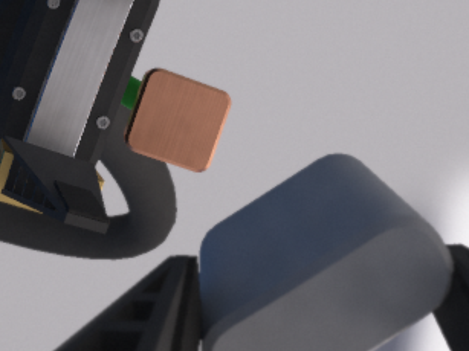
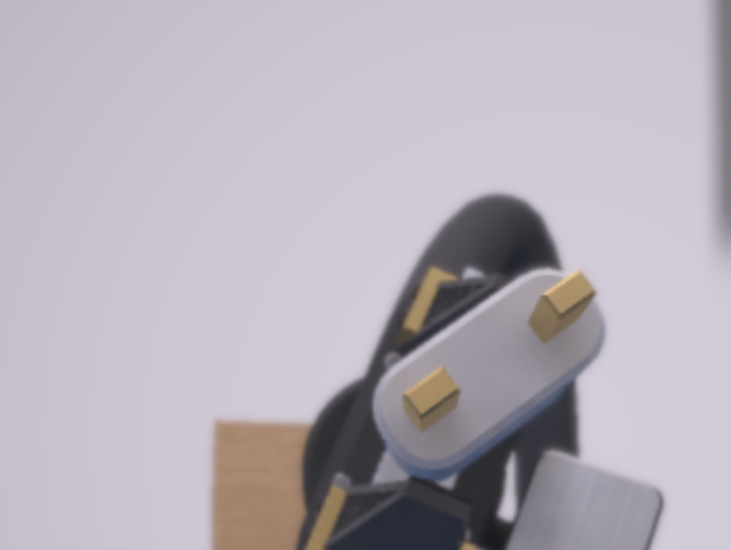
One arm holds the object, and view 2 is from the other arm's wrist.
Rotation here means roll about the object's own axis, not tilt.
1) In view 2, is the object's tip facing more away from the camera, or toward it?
Toward
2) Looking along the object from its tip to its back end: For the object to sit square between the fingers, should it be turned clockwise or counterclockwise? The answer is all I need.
Counterclockwise
